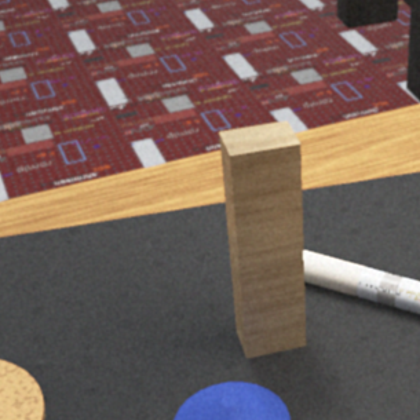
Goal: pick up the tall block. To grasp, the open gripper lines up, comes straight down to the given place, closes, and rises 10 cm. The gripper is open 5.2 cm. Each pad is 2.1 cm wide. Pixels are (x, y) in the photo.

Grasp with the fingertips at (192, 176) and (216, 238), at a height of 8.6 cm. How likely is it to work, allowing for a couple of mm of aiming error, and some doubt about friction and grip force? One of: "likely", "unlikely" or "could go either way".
could go either way
